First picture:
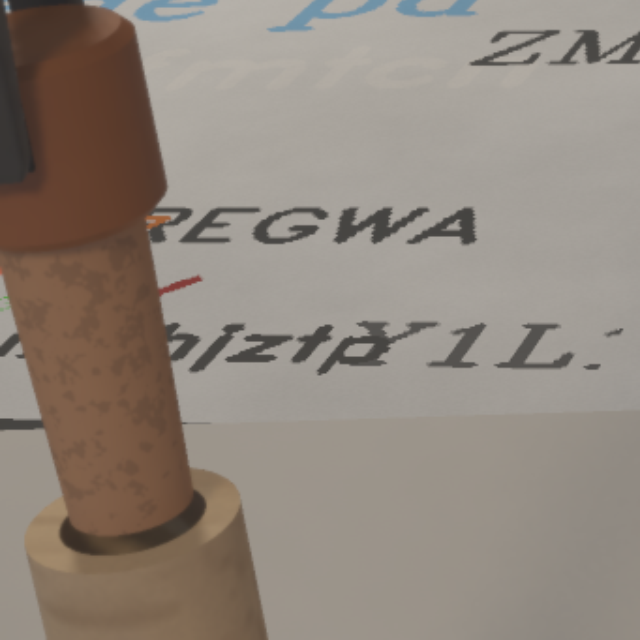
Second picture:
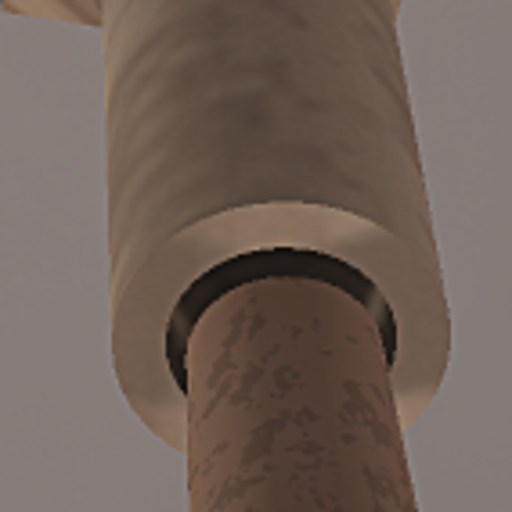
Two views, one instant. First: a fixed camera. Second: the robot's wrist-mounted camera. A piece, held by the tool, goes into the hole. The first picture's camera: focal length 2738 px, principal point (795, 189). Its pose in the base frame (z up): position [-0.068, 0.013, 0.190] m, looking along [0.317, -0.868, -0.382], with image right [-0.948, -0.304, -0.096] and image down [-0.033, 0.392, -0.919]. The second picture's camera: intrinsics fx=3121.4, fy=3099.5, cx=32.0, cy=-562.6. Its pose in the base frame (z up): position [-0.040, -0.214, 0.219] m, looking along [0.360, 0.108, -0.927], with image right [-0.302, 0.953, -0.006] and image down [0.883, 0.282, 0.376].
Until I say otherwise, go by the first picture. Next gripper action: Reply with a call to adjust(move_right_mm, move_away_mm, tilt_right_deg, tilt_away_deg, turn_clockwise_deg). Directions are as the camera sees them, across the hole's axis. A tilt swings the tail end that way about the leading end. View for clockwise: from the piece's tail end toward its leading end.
adjust(-0.2, 0.1, 0, 0, 0)
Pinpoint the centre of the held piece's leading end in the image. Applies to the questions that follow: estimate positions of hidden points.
(131, 504)
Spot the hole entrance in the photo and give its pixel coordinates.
(132, 518)
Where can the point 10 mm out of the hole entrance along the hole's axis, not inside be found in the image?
(111, 418)
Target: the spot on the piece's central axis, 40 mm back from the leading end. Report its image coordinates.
(37, 81)
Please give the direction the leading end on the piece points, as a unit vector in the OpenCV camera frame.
[0.10, 0.92, 0.39]
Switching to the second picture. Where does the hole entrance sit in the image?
(281, 342)
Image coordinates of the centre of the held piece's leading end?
(284, 356)
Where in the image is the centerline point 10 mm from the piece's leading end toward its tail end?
(298, 481)
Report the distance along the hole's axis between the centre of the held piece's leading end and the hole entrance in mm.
1 mm
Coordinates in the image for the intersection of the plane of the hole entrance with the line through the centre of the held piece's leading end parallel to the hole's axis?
(282, 339)
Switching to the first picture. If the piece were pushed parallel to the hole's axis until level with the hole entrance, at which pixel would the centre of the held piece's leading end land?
(134, 518)
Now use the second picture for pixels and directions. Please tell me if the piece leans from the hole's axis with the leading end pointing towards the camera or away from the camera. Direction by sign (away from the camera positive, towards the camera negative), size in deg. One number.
0
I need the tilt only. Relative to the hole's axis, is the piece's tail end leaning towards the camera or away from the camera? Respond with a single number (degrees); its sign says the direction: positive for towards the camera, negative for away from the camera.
0
